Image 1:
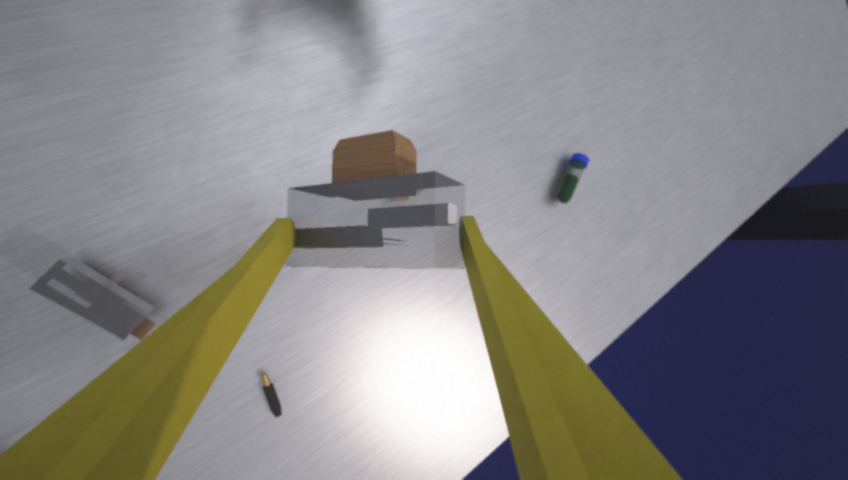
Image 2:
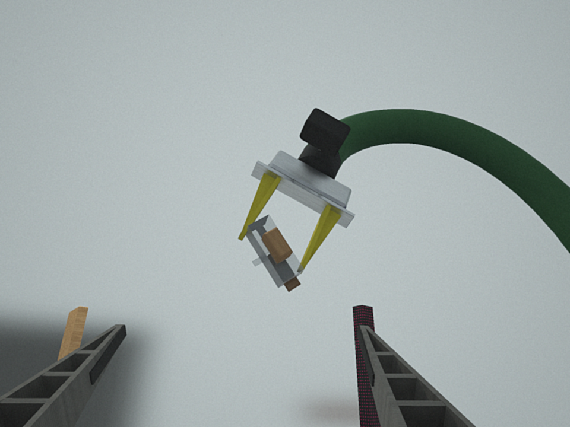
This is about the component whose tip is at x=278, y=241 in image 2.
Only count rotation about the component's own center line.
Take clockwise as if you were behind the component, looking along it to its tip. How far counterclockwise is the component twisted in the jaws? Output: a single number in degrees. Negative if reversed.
30

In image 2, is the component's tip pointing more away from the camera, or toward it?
toward
